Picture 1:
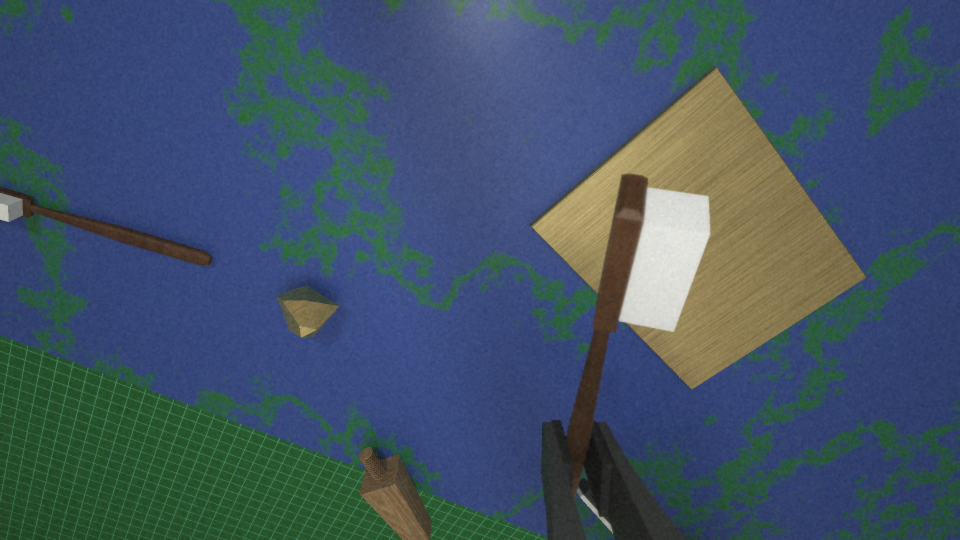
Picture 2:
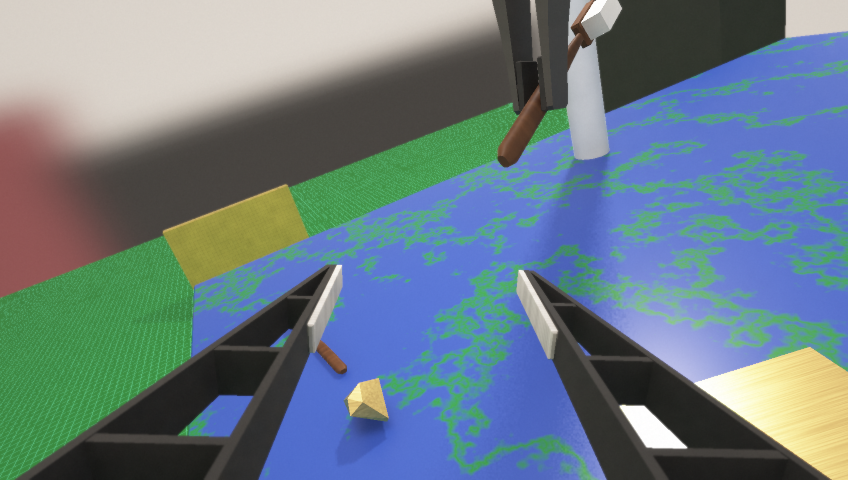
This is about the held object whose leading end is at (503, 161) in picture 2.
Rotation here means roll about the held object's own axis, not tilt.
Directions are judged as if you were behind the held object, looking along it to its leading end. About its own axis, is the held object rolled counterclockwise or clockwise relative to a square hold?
Clockwise

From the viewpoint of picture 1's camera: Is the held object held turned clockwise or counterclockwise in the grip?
Clockwise

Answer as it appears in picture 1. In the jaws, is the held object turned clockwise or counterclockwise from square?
Clockwise

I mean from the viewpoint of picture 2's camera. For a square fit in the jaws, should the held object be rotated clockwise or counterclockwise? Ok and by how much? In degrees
Clockwise, 16 degrees
